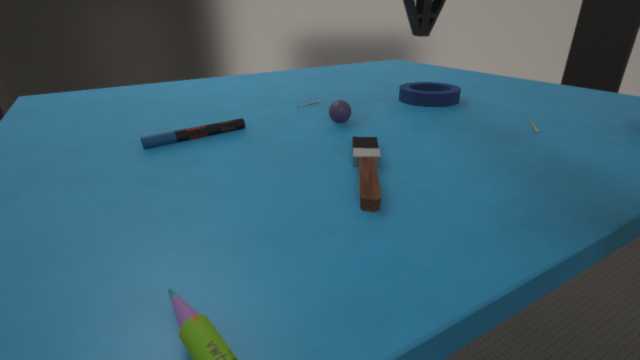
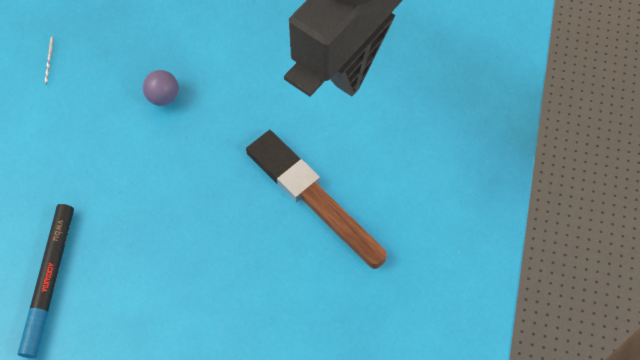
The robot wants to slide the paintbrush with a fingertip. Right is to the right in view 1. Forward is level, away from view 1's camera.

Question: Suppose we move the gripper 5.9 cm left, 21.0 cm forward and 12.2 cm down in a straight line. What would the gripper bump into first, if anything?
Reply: The ball
